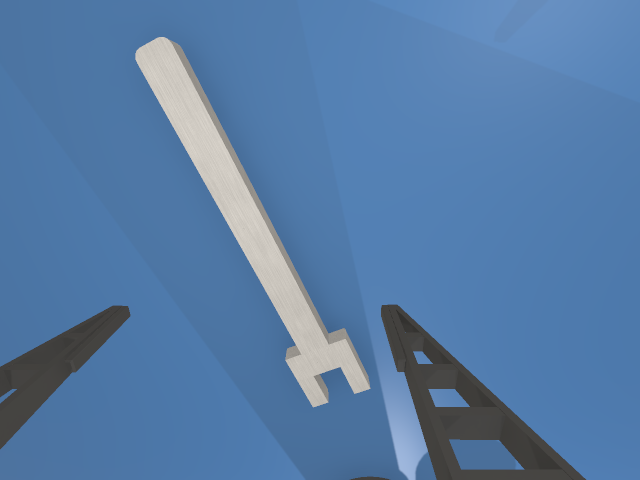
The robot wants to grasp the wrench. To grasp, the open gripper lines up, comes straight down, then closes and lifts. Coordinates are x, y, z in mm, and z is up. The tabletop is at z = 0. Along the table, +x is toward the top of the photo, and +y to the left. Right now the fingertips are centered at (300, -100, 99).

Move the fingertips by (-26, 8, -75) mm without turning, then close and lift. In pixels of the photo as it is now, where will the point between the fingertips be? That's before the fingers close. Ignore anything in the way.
(269, 279)

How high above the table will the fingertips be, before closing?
24 mm

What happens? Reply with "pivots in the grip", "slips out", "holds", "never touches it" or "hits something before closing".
never touches it

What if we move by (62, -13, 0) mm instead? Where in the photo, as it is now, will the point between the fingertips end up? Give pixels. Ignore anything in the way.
(282, 141)

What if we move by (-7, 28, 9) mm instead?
(173, 340)

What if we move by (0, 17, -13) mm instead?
(221, 291)
